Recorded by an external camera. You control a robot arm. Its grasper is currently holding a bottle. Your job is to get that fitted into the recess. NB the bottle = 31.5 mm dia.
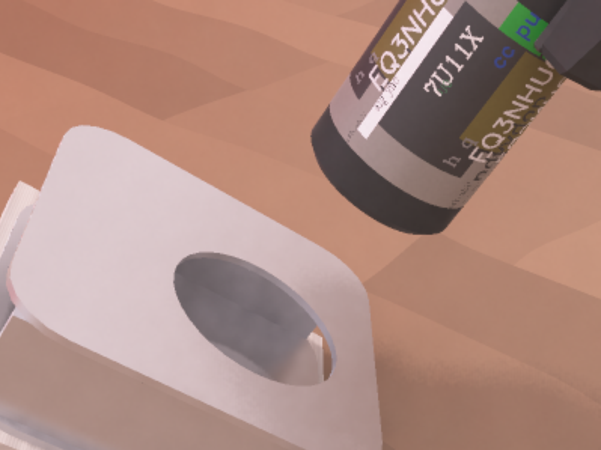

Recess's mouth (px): (258, 316)
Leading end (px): (375, 184)
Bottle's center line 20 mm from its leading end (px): (435, 103)
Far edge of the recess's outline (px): (284, 282)
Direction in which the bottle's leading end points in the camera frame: [-0.57, 0.66, 0.48]
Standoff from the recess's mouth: 41 mm
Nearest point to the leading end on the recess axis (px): (366, 170)
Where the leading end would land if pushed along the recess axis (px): (265, 331)
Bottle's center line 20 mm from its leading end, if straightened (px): (437, 102)
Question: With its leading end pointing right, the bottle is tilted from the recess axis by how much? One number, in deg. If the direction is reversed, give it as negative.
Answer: 0
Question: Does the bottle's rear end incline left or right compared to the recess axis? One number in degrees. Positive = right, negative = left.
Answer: 0
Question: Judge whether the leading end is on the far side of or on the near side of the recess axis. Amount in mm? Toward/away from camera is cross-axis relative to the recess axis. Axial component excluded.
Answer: 3 mm to the near side
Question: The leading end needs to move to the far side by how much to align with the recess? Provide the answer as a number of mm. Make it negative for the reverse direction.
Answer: 3
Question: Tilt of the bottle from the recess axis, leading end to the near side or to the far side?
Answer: Far side
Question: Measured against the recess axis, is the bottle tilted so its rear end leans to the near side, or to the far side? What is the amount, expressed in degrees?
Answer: 3° to the near side
